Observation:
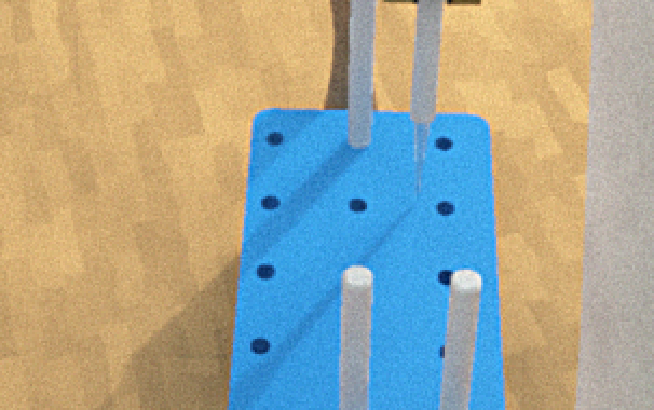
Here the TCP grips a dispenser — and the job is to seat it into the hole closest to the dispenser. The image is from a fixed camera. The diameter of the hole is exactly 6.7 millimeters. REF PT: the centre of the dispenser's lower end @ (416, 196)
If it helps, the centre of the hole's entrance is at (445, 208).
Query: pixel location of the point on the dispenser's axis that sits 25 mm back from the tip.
(420, 142)
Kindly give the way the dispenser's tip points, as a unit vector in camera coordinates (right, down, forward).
[-0.01, 0.80, 0.60]
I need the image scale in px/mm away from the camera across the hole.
2.2
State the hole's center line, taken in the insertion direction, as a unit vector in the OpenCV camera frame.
[0.01, 0.74, 0.67]
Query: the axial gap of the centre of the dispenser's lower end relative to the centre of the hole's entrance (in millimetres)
2.4
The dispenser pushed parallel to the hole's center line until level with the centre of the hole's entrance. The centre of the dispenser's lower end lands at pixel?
(416, 201)
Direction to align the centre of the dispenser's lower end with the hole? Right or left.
right
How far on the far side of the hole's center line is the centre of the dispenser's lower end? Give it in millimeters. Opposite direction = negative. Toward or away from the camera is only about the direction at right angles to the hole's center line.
2.2
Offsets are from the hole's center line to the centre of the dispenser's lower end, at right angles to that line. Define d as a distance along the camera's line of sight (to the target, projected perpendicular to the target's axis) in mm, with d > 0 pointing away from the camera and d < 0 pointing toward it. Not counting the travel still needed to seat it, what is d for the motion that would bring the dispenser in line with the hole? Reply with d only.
-2.2
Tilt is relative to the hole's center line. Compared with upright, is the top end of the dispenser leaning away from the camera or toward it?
away
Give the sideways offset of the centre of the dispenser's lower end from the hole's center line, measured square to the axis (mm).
10.3
